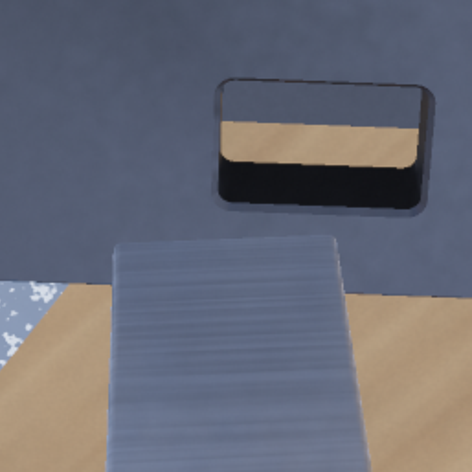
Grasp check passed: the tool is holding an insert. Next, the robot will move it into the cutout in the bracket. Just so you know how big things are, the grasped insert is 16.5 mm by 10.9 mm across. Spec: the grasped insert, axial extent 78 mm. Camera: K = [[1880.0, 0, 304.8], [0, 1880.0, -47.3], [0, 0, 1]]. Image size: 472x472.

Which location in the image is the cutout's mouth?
(322, 149)

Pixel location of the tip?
(226, 296)

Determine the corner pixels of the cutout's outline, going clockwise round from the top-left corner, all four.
(220, 82), (430, 91), (420, 213), (217, 205)

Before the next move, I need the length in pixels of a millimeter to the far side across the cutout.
10.1

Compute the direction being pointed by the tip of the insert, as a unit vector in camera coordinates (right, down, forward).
[-0.07, -0.42, 0.90]

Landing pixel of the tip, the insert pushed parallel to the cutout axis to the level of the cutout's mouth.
(235, 148)

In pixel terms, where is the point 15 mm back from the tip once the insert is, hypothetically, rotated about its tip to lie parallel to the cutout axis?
(218, 424)

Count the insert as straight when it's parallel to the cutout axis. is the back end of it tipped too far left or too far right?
right

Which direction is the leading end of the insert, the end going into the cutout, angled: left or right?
left

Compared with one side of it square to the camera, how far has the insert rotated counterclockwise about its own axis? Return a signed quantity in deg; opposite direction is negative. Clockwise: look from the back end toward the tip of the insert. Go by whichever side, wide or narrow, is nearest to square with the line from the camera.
-2

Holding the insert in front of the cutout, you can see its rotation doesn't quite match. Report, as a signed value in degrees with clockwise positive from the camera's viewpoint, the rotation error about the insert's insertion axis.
-3 degrees

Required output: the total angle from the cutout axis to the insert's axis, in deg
4°

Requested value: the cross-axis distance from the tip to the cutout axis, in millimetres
7.5 mm
